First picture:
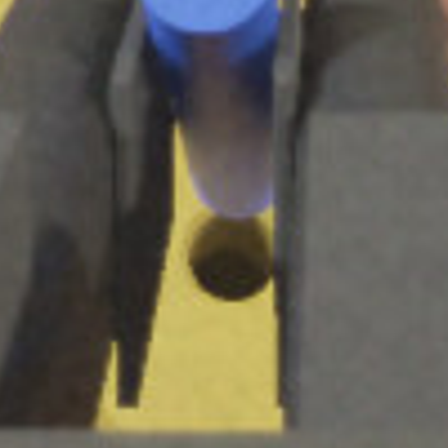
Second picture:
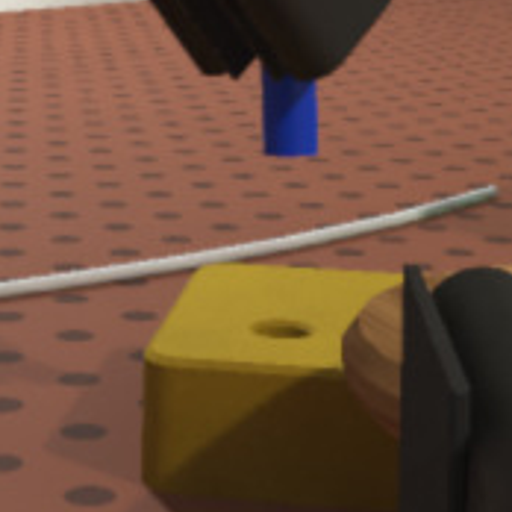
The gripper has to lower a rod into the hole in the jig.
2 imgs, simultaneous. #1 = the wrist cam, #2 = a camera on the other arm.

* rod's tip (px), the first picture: (240, 167)
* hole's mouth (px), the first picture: (233, 253)
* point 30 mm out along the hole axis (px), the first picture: (249, 153)
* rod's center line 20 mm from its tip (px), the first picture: (225, 81)
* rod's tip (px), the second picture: (290, 153)
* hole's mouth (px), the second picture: (282, 328)
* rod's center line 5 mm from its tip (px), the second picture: (289, 115)
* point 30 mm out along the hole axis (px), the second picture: (289, 102)
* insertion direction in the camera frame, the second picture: [-0.03, 1.00, 0.09]
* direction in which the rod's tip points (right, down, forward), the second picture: [0.03, 1.00, 0.03]
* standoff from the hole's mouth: 0.0232 m
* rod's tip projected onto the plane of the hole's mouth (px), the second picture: (285, 327)
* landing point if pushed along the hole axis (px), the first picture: (229, 242)
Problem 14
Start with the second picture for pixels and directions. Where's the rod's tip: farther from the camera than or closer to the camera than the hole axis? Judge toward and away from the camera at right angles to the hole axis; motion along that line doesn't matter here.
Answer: farther
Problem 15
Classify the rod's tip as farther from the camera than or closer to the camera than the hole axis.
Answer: farther
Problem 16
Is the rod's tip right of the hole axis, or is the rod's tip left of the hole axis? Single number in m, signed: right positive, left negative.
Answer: 0.0004
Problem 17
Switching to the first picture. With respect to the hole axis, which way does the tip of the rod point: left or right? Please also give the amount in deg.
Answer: 5° right
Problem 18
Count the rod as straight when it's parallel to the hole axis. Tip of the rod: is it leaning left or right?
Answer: Right.
